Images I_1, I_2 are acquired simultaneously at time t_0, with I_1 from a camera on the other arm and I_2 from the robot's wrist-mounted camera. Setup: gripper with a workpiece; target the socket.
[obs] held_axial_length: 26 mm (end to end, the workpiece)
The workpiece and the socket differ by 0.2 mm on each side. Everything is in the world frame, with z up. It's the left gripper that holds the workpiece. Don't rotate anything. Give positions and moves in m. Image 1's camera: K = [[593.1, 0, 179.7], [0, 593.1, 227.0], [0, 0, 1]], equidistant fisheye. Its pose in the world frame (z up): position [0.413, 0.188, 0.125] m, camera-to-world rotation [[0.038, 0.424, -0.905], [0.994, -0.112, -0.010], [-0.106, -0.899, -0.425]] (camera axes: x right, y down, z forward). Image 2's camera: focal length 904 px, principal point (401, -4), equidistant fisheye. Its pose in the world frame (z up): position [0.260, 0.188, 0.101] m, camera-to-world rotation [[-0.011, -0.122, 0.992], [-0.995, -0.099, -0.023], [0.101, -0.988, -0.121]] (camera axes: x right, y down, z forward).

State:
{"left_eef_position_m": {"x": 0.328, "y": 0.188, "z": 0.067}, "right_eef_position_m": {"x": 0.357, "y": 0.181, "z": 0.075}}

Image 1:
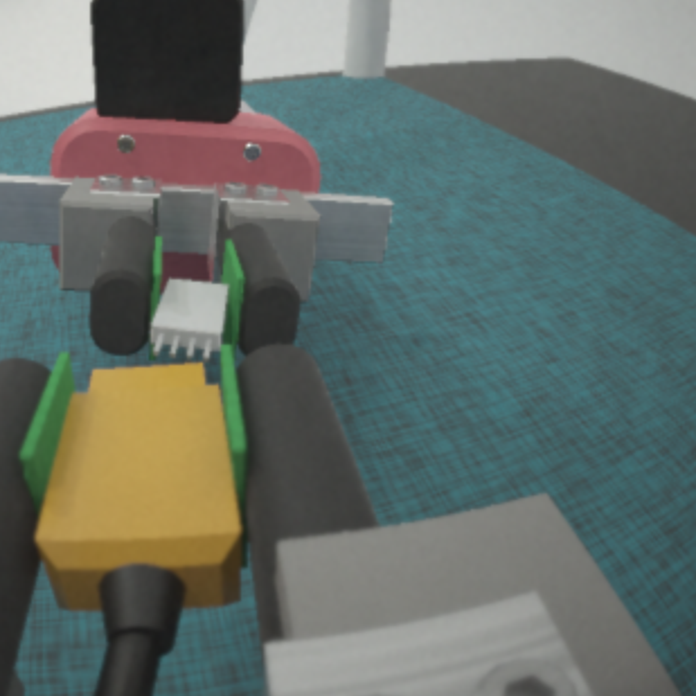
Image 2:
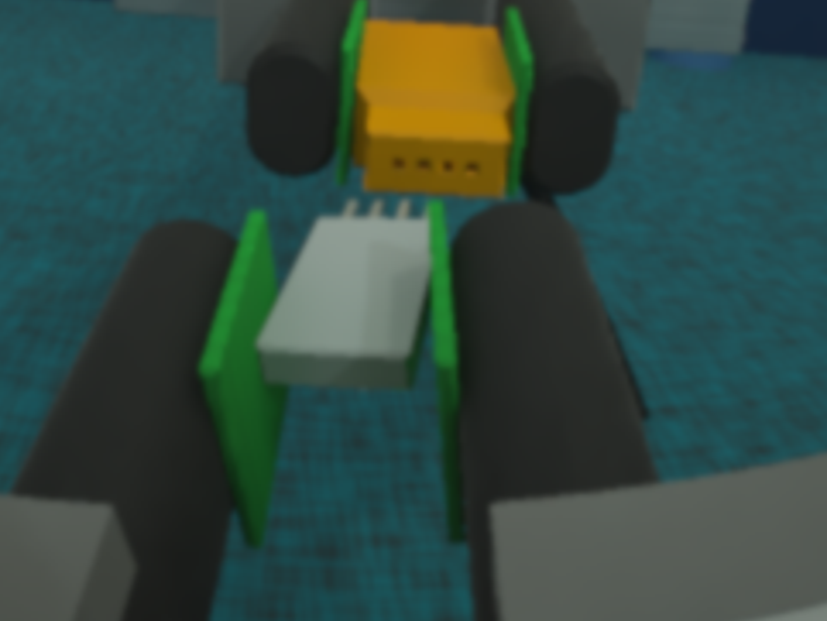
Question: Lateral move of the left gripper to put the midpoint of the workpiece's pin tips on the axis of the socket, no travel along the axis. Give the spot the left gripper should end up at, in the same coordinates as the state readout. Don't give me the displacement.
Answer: {"x": 0.328, "y": 0.184, "z": 0.067}
